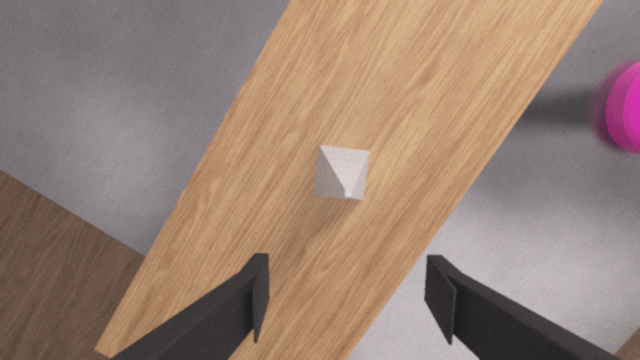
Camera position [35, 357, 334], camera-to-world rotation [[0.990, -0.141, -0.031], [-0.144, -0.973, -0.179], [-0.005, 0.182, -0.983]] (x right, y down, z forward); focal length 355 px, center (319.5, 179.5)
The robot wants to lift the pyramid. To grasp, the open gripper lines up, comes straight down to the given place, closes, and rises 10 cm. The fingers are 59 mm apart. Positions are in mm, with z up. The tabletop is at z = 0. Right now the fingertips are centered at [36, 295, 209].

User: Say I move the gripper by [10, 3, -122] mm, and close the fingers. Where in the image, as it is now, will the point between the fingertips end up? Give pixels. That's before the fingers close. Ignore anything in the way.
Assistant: [348, 194]

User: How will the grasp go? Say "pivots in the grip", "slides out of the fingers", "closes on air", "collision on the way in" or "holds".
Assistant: holds
